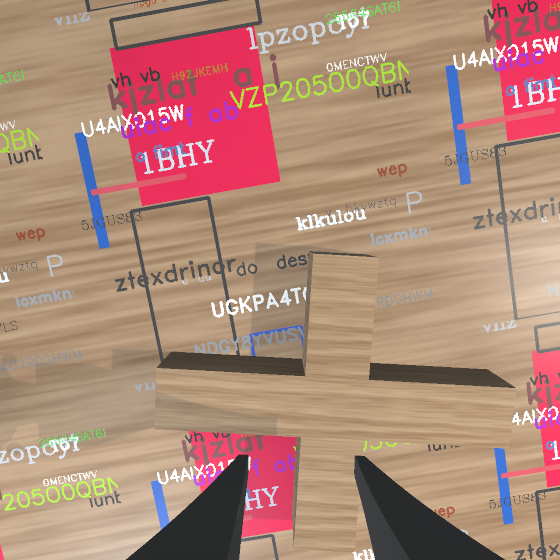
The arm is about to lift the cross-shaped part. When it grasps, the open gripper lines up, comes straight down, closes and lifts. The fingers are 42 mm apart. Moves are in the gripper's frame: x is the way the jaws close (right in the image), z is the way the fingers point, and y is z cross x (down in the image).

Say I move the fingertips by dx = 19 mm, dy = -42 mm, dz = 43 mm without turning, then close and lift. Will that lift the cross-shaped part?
Yes.

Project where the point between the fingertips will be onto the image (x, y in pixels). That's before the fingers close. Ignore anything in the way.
[338, 335]
